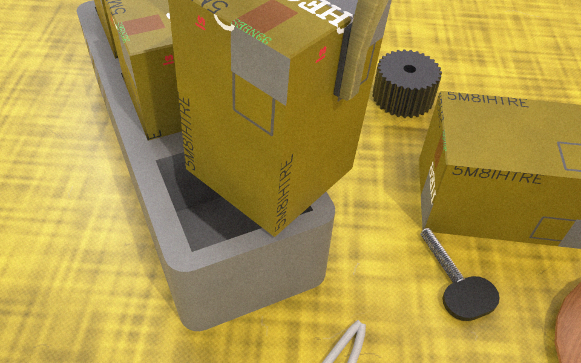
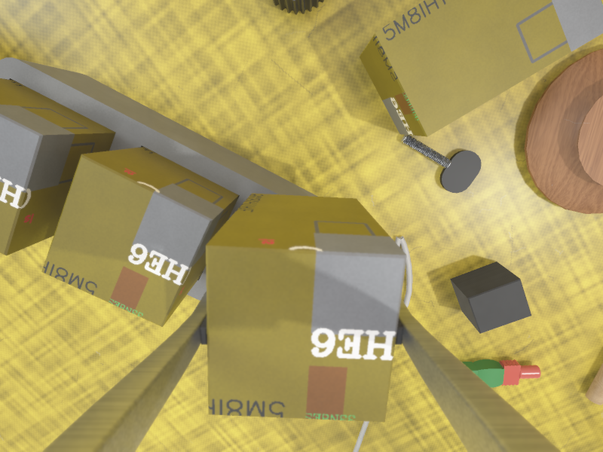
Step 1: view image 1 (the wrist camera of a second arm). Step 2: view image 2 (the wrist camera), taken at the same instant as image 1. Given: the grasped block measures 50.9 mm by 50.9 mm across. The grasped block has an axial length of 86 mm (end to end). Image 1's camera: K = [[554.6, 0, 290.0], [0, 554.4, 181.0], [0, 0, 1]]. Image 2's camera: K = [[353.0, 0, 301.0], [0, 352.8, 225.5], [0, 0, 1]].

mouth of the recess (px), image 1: (231, 184)
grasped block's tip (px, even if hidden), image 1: (270, 169)
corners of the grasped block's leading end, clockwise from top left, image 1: (188, 169), (266, 114), (349, 169), (274, 236)
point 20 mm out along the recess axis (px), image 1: (229, 152)
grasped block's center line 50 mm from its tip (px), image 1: (276, 78)
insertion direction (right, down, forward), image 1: [-0.03, 0.65, 0.76]
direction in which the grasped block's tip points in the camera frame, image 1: [-0.07, 0.65, 0.76]
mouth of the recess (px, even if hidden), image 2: (286, 273)
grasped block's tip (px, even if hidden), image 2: (301, 245)
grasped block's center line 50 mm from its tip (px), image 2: (301, 285)
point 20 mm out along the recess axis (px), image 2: (283, 290)
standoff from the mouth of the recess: 1.6 mm
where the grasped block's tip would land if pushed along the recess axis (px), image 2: (301, 244)
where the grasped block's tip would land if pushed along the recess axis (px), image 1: (270, 172)

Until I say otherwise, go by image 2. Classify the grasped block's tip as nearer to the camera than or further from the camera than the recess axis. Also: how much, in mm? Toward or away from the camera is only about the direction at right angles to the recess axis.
nearer, 16.9 mm

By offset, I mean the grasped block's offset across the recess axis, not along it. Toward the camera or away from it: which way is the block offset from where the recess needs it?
Toward

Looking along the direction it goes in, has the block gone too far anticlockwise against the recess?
Yes

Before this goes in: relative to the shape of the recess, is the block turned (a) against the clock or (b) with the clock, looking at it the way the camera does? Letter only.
a

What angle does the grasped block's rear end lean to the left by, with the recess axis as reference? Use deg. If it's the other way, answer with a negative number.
-1.4

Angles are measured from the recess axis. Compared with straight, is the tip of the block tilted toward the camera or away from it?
The tip is tilted 1.8° away from the camera.

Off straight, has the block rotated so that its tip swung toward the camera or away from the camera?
Away from the camera

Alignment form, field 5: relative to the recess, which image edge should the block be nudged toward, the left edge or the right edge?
Left edge

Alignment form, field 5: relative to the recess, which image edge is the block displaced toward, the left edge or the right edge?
Right edge

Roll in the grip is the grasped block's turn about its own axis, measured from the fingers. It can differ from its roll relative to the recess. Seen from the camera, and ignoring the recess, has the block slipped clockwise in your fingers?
Yes

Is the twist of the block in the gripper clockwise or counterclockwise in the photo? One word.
clockwise
